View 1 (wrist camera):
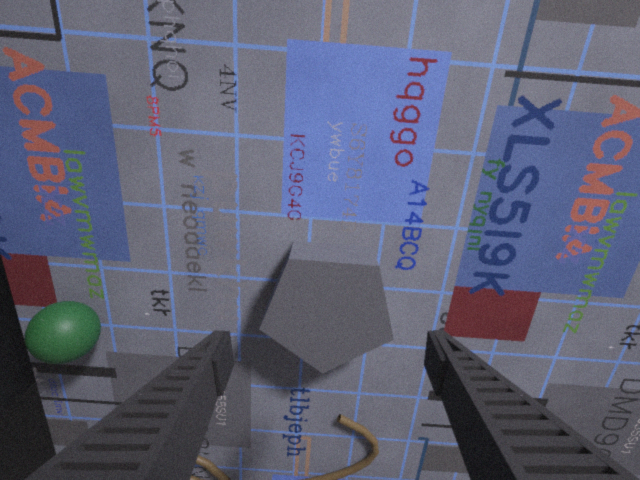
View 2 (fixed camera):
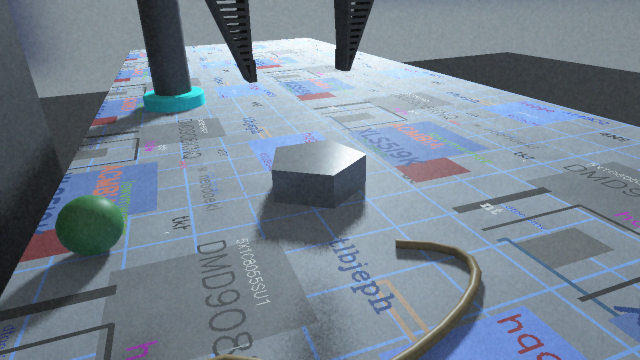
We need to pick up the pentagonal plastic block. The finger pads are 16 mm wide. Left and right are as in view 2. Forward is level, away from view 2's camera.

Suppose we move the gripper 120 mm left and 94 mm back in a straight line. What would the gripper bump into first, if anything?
Nothing
